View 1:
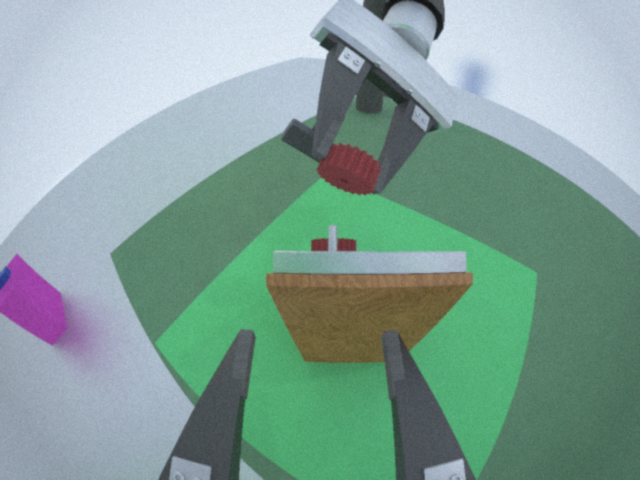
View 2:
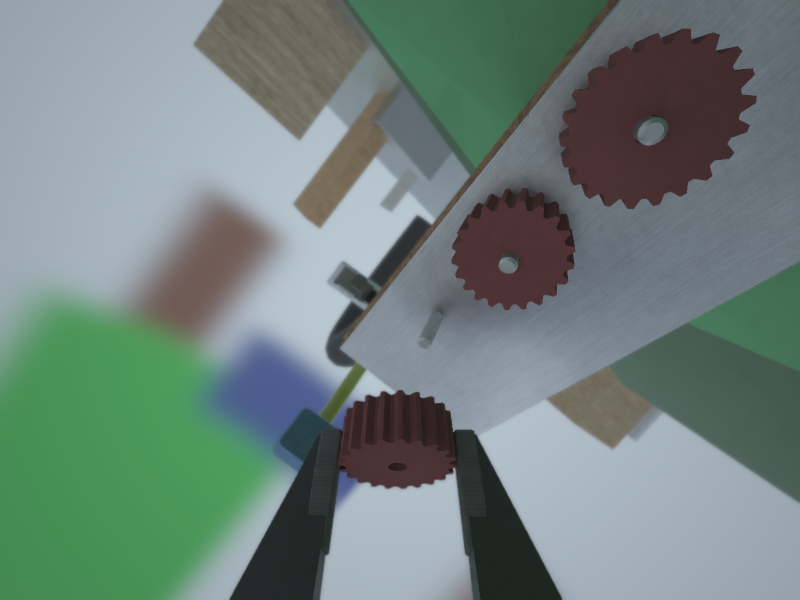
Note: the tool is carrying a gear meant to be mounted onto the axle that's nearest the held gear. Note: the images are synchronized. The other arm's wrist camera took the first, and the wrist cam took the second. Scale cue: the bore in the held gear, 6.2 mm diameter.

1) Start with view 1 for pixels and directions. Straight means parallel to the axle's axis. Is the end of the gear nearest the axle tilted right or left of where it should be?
left
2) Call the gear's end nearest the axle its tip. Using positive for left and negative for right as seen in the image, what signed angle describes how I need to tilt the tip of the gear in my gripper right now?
-22°
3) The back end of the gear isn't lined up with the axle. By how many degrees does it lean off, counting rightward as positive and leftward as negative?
+22°
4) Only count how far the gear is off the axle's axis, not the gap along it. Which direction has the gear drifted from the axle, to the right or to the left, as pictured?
It has drifted to the right.
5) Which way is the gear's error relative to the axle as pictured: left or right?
Right
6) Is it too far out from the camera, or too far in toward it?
Too far in toward the camera, 12.9 mm.
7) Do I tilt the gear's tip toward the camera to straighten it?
No.
